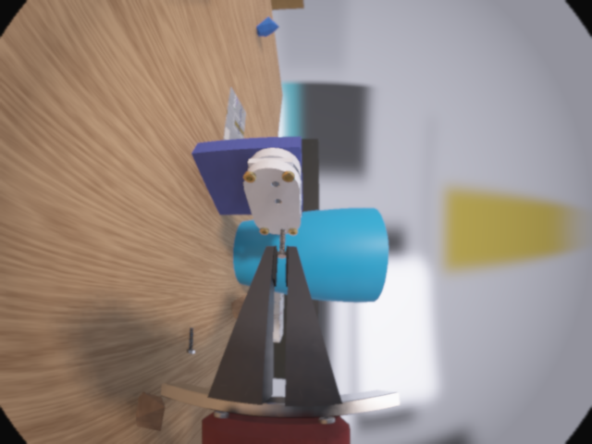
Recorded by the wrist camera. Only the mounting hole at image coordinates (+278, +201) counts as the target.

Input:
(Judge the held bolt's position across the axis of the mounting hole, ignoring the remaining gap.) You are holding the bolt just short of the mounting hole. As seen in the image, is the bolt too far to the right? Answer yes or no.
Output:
Yes

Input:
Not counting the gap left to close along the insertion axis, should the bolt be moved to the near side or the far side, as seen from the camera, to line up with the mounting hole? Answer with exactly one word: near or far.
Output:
near

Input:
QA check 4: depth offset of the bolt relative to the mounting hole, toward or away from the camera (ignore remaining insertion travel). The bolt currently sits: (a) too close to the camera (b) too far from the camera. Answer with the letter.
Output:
b

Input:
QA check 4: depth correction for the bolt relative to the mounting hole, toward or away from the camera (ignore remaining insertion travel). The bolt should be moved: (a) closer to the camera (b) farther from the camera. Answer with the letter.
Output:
a
